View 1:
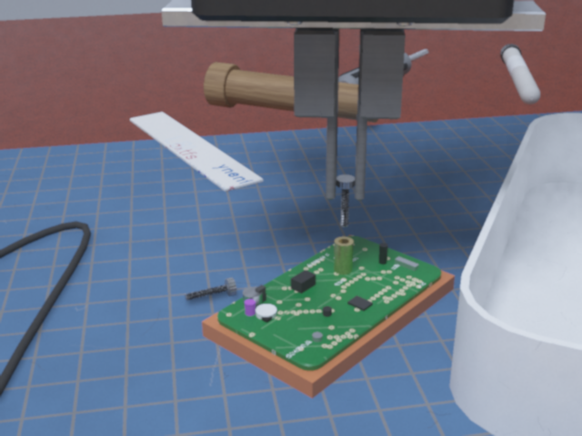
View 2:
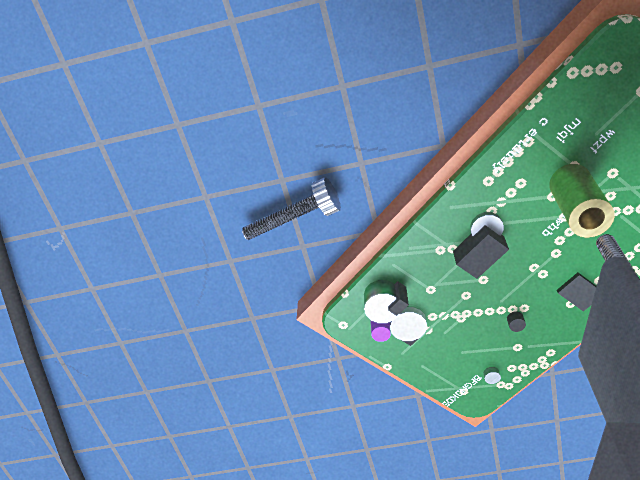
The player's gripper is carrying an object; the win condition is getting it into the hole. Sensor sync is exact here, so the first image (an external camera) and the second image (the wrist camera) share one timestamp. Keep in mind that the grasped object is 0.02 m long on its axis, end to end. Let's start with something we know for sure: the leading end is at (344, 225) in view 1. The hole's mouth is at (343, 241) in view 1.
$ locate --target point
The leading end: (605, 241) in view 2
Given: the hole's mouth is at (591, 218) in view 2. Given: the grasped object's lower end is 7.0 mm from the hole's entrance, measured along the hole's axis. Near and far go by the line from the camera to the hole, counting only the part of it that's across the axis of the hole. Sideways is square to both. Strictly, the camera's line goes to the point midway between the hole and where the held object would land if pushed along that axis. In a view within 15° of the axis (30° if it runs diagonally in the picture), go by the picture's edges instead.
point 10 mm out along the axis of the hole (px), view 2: (611, 251)
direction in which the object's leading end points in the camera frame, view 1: [0.01, 0.89, 0.45]
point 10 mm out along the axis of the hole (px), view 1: (344, 218)
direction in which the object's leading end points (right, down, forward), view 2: [0.02, -0.54, 0.84]
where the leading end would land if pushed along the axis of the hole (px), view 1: (344, 241)
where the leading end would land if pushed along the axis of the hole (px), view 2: (591, 219)

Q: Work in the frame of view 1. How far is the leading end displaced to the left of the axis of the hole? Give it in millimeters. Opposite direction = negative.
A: 0.0
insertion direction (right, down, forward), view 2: [0.02, -0.54, 0.84]

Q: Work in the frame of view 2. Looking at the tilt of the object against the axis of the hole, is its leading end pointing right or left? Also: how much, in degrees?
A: 0°
